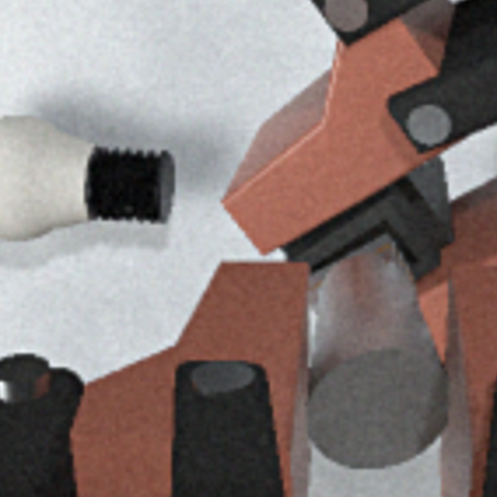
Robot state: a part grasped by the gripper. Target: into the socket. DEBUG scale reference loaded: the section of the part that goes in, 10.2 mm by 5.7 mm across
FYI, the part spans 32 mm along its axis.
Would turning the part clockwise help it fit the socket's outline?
No.
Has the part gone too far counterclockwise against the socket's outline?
No
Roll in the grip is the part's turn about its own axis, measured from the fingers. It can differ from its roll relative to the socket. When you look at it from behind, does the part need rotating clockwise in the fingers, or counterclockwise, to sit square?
clockwise
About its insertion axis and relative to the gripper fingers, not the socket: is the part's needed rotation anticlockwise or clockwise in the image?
clockwise
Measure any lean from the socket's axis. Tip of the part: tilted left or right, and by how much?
Left by 3°
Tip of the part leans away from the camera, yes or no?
Yes
